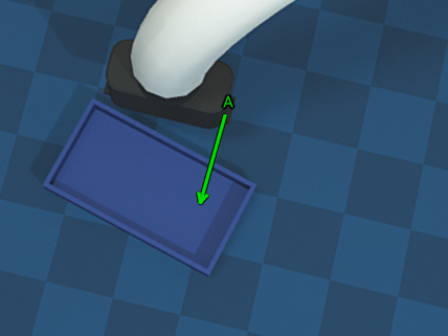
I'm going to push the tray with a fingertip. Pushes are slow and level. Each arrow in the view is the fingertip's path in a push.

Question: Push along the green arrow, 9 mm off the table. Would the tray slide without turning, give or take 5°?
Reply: No
